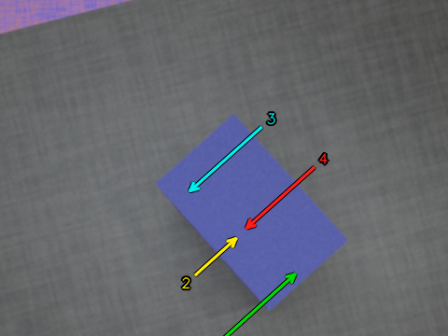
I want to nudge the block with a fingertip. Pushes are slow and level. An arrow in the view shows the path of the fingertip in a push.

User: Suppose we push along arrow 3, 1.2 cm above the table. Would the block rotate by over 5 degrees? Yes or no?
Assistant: Yes
